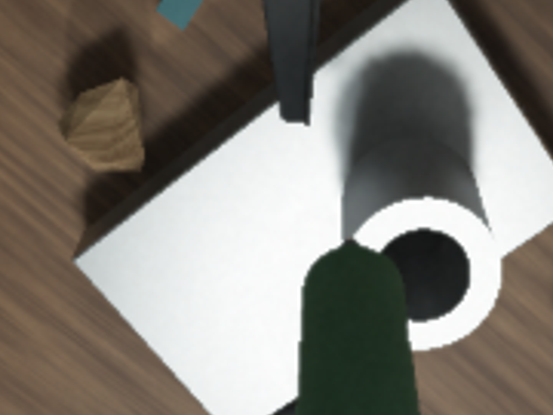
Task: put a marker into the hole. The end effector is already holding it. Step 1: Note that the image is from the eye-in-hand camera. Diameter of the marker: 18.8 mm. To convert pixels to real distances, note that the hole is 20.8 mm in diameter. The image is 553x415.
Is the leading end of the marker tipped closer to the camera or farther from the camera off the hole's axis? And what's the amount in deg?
farther, 1 deg
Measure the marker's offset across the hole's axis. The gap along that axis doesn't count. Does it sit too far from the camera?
No.
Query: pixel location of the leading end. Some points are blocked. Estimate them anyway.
x=350, y=240
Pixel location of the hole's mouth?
x=421, y=276
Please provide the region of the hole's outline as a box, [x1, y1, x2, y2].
[371, 227, 471, 322]
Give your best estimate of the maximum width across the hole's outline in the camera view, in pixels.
101 px
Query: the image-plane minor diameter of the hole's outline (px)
94 px
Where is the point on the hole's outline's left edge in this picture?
x=372, y=282
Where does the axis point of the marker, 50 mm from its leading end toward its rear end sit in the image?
x=354, y=343
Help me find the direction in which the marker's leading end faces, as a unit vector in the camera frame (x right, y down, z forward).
[0.00, -0.55, 0.84]
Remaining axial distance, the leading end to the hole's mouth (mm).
4 mm
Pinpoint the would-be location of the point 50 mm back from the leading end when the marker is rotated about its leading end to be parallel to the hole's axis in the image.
x=356, y=348
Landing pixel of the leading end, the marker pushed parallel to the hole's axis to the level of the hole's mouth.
x=350, y=233
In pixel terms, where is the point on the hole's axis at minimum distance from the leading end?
x=423, y=284
